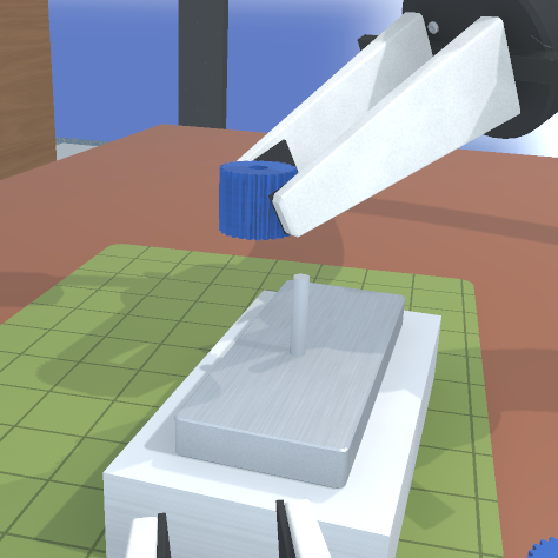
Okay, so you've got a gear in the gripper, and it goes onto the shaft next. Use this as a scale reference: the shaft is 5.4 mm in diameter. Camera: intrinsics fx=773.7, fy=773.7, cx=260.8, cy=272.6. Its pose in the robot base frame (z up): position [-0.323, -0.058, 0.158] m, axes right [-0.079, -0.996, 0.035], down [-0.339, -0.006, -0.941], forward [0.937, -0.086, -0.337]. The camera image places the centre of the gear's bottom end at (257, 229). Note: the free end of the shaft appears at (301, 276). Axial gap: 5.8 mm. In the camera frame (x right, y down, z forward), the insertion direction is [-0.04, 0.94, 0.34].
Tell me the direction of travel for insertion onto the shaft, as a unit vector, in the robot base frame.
[0.00, 0.00, -1.00]

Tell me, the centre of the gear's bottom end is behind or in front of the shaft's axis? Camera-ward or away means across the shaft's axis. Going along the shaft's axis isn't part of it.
Behind

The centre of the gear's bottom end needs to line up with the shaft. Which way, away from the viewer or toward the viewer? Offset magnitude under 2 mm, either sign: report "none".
Toward

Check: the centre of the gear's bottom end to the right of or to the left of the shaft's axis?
Left

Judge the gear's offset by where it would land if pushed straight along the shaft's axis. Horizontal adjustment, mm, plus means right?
16.4 mm

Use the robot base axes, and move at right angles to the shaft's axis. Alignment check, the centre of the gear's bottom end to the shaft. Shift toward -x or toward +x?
-x

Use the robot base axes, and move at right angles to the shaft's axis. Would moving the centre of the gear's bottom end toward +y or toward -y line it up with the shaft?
-y

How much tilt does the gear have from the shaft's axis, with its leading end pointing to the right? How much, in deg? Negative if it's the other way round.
1

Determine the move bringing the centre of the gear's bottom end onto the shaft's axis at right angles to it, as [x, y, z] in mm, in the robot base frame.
[-34.2, -12.6, 0.0]

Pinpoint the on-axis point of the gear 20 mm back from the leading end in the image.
(258, 176)

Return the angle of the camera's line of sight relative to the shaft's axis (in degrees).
70°

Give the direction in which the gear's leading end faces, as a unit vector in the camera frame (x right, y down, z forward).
[-0.02, 0.95, 0.32]

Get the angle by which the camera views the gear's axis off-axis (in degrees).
75°

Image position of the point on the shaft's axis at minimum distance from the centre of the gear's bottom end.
(302, 260)

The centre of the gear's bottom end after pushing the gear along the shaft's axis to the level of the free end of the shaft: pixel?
(256, 244)

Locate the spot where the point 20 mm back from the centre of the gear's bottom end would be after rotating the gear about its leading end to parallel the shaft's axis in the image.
(258, 176)
